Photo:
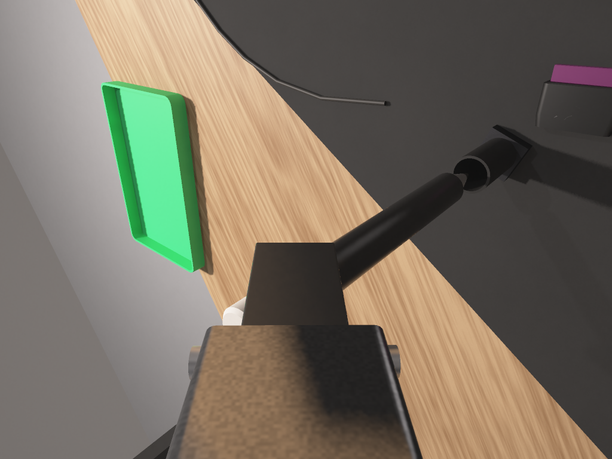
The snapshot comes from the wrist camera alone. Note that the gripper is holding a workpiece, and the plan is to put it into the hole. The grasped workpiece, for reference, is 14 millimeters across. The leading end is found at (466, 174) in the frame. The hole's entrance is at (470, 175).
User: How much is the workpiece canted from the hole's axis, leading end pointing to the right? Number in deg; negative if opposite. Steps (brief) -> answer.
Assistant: Leading end at (466, 174)
50 mm back along its center line: (418, 208)
If it were straight, that would be at (418, 208)
The difference has a component of 0.1 px to the left
At about 2.43 px/mm, that's 0.1 / 2.43 = 0.0 mm
Its tail end leans asin(0.0 / 50) = 0° that way
=> 0
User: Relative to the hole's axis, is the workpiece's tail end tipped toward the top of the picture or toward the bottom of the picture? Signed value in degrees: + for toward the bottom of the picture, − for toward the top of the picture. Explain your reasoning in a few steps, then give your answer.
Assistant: Leading end at (466, 174)
50 mm back along its center line: (418, 208)
If it were straight, that would be at (418, 208)
The difference has a component of 0.0 px toward the top of the picture
At about 2.33 px/mm, that's 0.0 / 2.33 = 0.0 mm
Its tail end leans asin(0.0 / 50) = 0° that way
=> 0
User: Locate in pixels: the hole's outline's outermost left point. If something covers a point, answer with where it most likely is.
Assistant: (453, 171)
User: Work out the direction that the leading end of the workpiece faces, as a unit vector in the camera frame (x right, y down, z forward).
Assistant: [0.64, -0.36, 0.68]
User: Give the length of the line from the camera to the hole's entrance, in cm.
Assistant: 21.9 cm
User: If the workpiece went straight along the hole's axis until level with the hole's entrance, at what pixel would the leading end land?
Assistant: (468, 173)
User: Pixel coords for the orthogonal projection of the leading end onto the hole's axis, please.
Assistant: (468, 175)
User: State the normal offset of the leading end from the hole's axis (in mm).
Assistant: 1.0 mm
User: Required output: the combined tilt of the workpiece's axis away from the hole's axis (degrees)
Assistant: 0°
